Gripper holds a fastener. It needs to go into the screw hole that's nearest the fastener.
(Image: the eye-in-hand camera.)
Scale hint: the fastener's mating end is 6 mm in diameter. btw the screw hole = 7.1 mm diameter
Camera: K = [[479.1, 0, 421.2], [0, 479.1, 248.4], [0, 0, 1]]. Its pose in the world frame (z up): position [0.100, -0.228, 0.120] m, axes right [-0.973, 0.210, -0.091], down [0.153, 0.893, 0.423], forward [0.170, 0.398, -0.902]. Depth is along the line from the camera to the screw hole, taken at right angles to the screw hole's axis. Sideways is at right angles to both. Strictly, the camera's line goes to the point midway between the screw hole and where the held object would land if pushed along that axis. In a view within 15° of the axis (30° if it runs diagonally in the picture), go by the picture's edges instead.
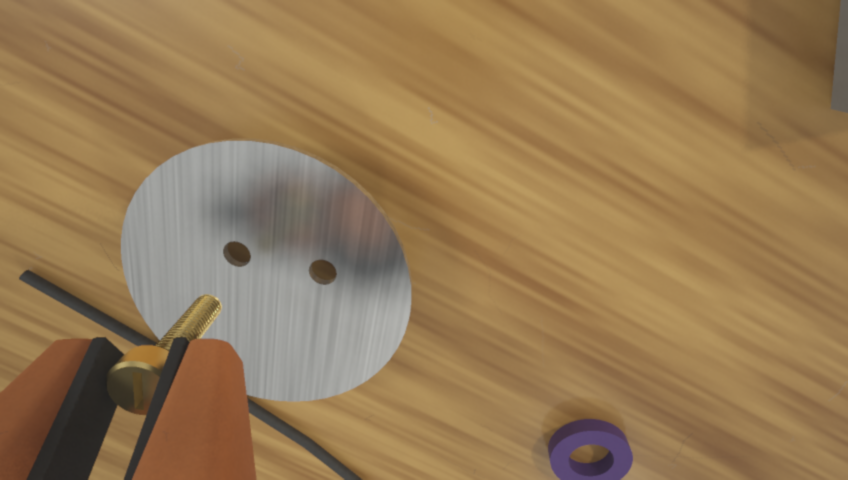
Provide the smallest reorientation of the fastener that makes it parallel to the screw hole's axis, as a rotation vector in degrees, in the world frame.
[-1, 6, 0]
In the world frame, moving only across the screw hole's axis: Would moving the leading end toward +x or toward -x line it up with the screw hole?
-x
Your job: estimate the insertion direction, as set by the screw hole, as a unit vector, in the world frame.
[0.00, 0.00, -1.00]
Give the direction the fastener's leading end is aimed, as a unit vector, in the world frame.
[0.10, 0.02, -0.99]
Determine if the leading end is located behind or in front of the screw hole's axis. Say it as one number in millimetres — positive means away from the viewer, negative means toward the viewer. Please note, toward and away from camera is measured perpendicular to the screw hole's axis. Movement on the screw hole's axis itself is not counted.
+4
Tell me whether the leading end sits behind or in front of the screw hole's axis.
behind
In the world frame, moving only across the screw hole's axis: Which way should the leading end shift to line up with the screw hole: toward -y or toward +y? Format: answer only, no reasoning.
-y
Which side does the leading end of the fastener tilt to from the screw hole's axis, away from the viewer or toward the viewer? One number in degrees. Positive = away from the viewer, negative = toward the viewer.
+5.5
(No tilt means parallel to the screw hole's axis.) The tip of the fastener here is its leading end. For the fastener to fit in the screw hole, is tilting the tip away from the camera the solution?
No
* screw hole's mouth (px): (236, 254)
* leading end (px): (209, 305)
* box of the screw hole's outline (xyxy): [223, 241, 250, 266]
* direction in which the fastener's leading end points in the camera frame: [0.00, -0.39, 0.92]
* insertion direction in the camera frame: [0.09, -0.42, 0.90]
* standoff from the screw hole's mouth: 15 mm
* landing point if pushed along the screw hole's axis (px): (239, 272)
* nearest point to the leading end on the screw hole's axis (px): (205, 284)
